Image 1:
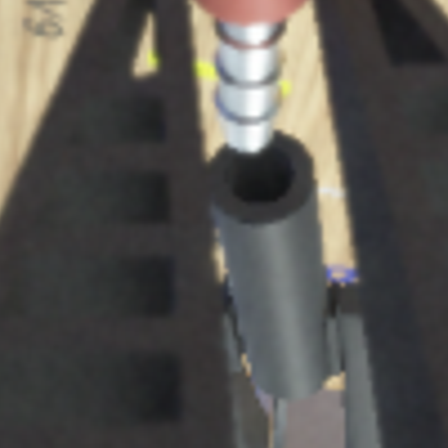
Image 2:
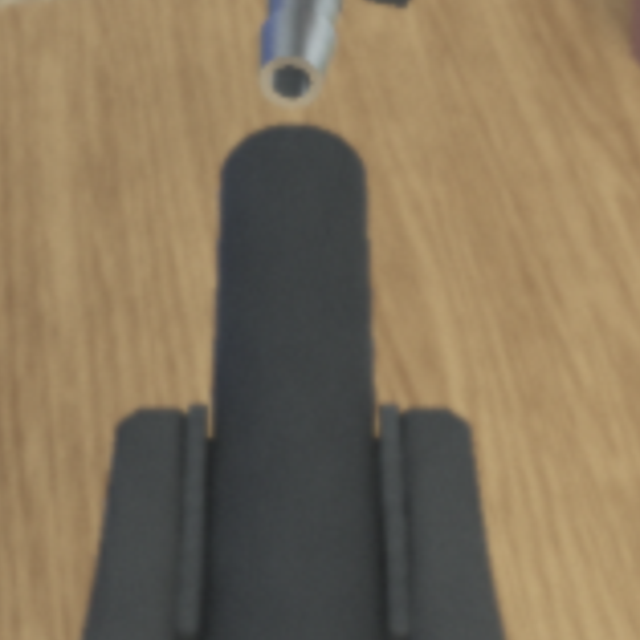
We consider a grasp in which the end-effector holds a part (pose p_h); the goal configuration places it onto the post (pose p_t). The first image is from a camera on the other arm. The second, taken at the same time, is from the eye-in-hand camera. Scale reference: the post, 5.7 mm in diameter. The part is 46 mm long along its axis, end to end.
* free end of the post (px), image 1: [247, 127]
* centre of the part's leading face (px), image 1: [260, 174]
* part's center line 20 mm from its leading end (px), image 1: [276, 267]
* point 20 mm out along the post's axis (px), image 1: [244, 233]
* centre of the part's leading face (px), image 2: [293, 179]
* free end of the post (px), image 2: [290, 82]
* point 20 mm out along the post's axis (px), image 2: [259, 263]
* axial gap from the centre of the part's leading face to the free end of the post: 9.9 mm
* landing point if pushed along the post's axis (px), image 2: [307, 94]
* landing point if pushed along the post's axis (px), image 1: [262, 118]

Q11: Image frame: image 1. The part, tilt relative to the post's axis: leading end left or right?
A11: left

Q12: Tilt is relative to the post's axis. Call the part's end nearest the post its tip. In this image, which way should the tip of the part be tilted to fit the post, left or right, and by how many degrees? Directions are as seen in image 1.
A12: Right, 5.7 degrees

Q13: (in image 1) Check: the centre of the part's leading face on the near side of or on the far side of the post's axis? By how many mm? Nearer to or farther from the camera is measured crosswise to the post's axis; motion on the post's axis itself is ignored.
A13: 0.9 mm to the far side

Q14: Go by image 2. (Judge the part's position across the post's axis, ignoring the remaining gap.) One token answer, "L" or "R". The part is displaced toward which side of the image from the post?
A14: R

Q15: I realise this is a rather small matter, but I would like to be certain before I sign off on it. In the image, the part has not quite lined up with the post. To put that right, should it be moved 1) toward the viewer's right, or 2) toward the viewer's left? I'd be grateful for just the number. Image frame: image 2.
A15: 2

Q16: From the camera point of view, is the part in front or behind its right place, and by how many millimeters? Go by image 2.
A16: Behind, 0.8 mm
